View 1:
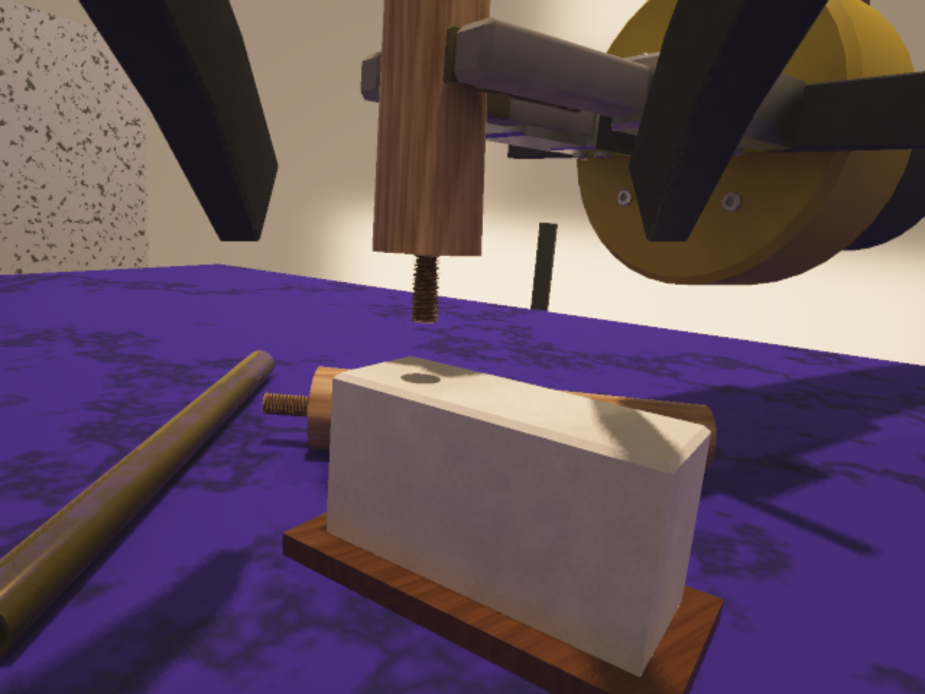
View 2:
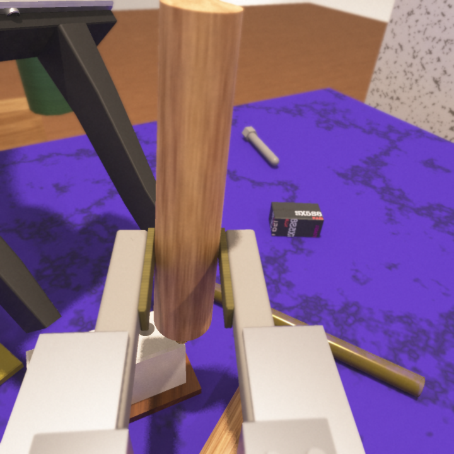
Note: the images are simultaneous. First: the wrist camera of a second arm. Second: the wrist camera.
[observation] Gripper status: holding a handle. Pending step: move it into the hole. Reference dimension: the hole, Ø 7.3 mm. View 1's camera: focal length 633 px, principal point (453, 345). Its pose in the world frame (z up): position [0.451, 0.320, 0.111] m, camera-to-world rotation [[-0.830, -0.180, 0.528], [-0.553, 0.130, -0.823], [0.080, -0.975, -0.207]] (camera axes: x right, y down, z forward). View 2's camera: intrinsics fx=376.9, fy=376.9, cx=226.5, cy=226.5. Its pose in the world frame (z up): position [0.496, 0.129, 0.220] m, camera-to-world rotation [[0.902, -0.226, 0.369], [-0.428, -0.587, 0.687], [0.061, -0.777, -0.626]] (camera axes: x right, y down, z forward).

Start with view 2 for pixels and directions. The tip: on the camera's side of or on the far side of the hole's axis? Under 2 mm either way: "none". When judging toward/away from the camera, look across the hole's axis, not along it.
Camera's side
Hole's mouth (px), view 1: (420, 378)
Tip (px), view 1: (424, 321)
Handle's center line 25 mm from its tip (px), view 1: (429, 197)
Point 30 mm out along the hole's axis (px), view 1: (432, 208)
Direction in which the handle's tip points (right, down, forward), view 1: [-0.05, 0.98, 0.17]
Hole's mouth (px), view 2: (146, 329)
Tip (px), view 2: (181, 338)
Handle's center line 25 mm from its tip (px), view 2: (184, 297)
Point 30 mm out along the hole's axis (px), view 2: (140, 281)
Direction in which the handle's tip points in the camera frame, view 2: [-0.11, 0.78, 0.62]
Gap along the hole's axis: 7.3 mm
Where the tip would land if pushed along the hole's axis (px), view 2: (181, 348)
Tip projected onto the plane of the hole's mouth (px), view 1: (421, 355)
